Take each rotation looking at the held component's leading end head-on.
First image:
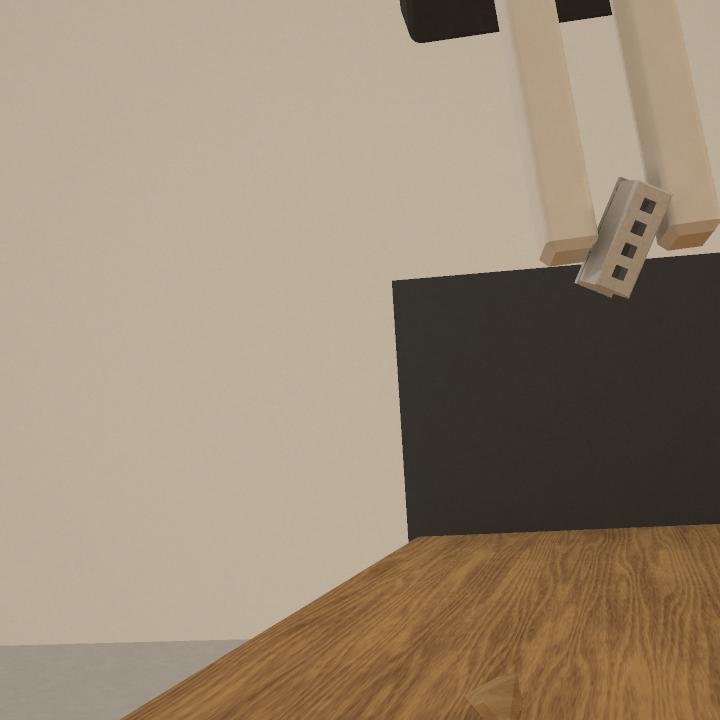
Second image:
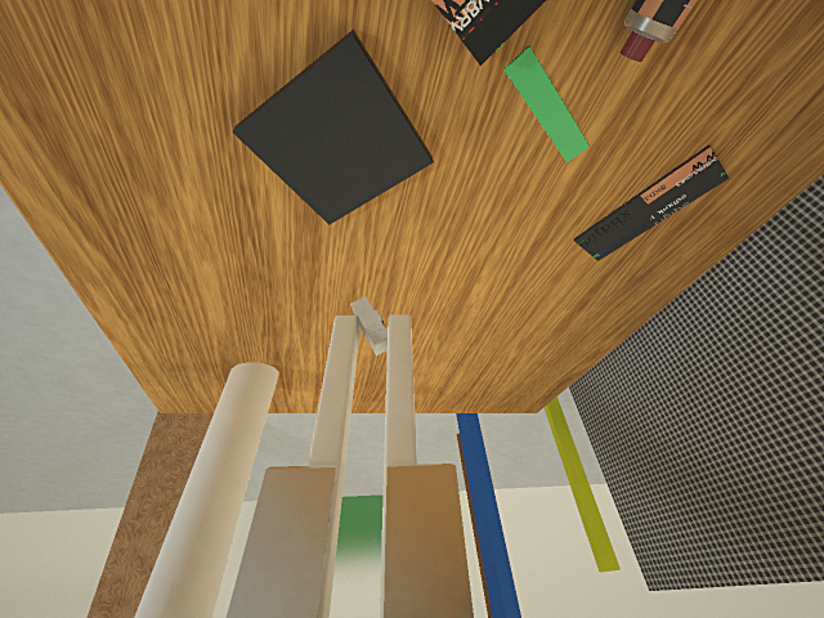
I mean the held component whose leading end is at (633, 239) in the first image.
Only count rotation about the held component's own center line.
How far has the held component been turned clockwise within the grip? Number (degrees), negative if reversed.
+29
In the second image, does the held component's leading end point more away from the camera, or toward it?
Away
